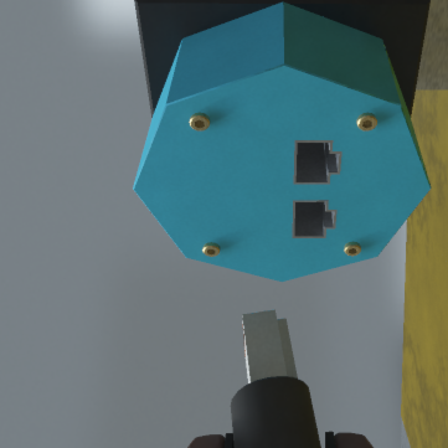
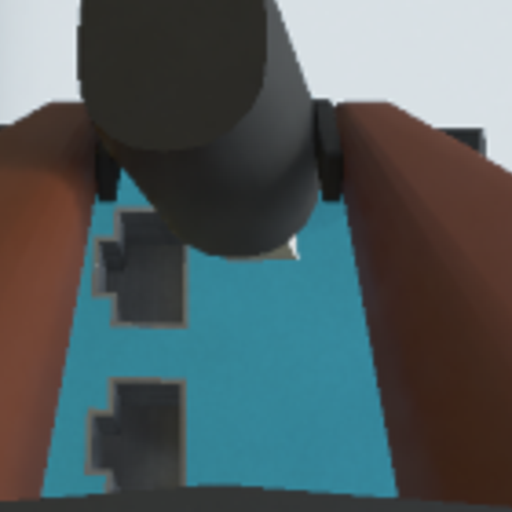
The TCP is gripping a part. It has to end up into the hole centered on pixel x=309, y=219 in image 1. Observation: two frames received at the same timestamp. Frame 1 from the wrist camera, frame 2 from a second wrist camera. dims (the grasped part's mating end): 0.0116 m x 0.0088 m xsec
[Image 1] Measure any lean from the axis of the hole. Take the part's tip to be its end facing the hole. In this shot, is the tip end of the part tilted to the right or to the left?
It's tilted to the left.
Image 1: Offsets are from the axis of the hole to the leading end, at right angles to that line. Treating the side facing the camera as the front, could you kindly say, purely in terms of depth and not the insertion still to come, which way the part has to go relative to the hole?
Toward the back
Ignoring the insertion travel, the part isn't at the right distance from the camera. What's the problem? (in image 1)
It's too close to the camera.
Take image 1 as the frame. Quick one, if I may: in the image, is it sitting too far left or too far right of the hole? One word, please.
left
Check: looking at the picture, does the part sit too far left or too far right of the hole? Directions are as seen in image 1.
Too far left
